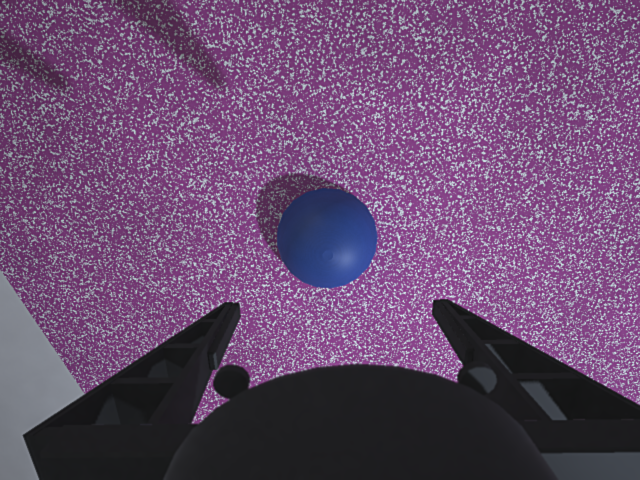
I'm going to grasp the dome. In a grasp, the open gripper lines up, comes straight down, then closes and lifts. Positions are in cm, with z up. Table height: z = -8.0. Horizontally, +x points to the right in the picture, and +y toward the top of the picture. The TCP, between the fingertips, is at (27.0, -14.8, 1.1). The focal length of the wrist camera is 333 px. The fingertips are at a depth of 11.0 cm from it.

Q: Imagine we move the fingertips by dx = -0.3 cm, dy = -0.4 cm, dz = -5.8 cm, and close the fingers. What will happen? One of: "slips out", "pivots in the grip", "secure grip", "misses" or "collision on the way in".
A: misses
